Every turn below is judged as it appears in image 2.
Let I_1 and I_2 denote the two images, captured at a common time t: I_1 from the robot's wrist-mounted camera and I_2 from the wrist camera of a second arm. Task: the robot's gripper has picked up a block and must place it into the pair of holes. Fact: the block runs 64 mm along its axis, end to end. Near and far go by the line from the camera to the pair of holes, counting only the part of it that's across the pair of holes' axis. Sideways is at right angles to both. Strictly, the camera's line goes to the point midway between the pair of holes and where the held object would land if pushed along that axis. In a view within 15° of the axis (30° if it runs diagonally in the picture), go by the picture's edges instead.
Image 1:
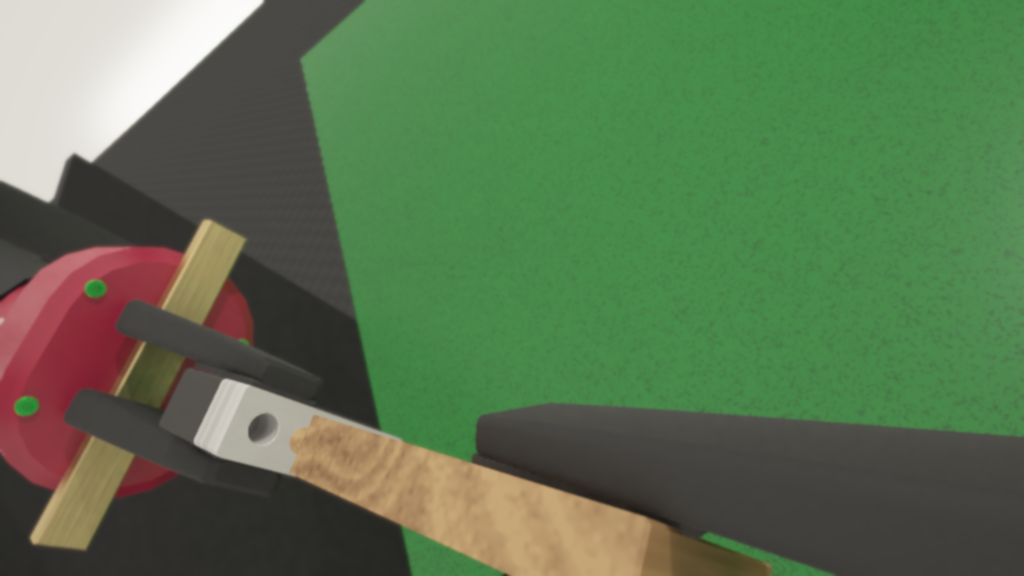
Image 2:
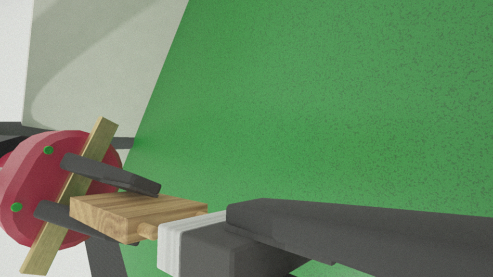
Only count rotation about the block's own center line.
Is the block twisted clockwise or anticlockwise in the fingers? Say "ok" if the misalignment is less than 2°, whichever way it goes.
Anticlockwise
